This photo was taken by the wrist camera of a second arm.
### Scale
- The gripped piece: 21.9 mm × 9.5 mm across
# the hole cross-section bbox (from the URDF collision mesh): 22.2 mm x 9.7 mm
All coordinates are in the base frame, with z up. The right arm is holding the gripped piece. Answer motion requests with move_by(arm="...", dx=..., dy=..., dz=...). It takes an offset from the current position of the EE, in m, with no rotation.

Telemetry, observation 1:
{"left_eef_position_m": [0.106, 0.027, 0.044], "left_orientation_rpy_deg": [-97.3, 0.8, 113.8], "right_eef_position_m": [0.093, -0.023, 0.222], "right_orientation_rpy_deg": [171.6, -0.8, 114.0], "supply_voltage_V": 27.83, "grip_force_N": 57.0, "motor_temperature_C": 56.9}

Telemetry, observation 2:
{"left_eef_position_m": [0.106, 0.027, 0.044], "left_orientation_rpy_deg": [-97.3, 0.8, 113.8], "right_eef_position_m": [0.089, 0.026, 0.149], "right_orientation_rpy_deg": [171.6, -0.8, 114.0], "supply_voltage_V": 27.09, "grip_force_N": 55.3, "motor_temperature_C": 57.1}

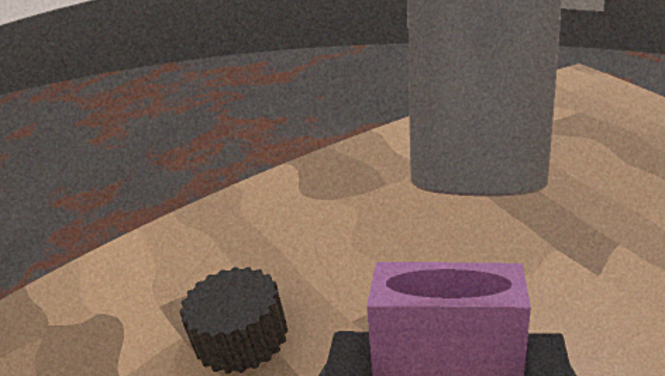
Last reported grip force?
55.3 N
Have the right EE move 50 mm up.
move_by(arm="right", dx=0.000, dy=0.000, dz=0.050)
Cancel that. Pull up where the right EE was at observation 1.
[0.093, -0.023, 0.222]
